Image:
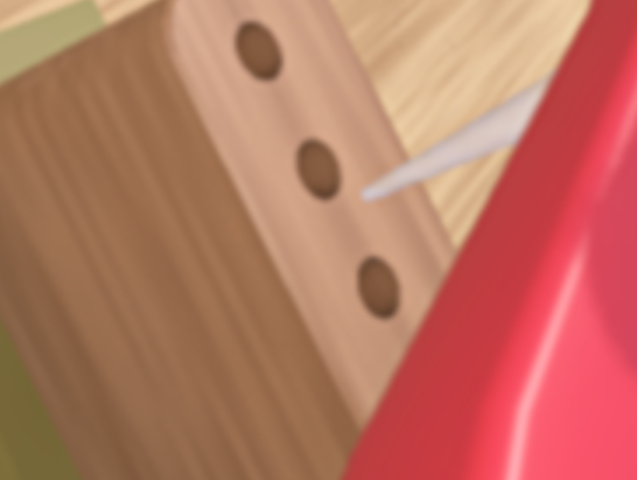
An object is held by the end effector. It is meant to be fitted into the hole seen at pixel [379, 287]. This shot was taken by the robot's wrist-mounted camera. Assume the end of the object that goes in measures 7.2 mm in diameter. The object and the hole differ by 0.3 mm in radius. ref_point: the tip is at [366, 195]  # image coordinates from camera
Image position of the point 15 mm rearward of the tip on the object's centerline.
[470, 142]

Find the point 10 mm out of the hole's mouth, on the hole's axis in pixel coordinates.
[442, 261]

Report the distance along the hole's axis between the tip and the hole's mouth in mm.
16.6 mm

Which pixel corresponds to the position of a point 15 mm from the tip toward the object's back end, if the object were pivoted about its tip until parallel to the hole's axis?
[474, 146]

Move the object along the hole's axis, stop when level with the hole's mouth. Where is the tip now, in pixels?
[254, 244]

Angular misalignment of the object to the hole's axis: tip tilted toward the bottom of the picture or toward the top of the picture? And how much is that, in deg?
down, 2°

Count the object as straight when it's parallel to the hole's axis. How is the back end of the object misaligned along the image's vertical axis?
Tilted up

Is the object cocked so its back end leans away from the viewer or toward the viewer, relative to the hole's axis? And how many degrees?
toward, 2°

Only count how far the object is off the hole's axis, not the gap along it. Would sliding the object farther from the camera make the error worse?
No

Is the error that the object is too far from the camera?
No
